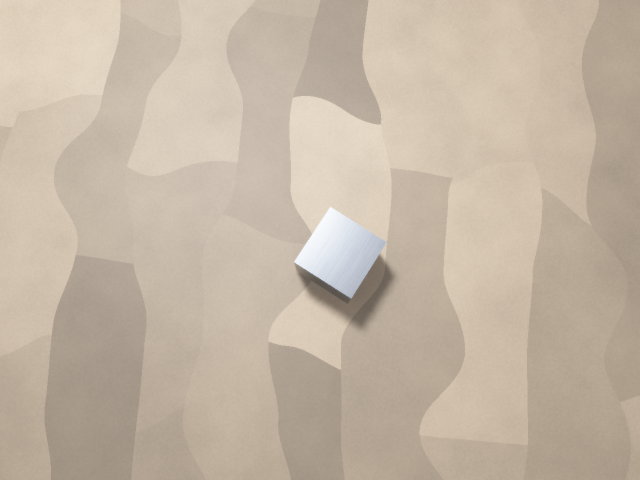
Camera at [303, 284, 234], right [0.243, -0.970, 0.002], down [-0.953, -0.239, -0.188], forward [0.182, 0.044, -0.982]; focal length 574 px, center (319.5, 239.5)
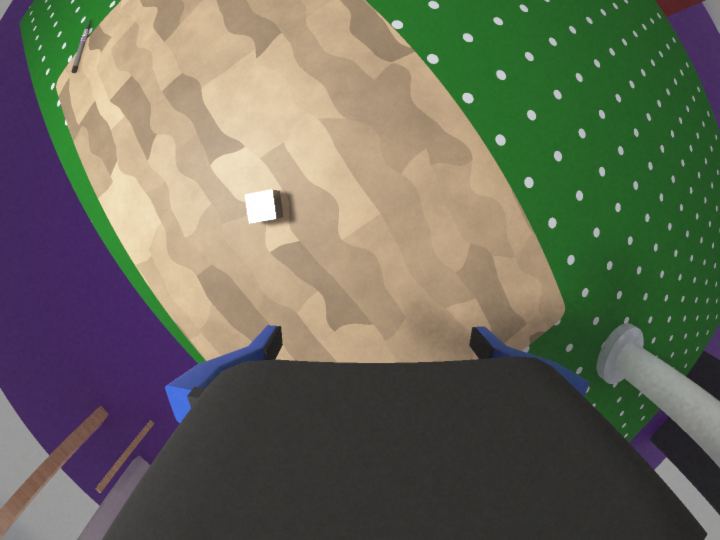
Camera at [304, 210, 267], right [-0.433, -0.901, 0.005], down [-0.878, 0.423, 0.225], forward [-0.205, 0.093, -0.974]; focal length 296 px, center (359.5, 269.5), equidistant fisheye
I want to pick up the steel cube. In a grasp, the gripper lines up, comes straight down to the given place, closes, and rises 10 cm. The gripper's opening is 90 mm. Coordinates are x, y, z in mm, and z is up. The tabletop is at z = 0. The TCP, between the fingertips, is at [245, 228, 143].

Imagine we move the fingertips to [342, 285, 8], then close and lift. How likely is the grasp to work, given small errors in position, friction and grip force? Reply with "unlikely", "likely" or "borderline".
likely
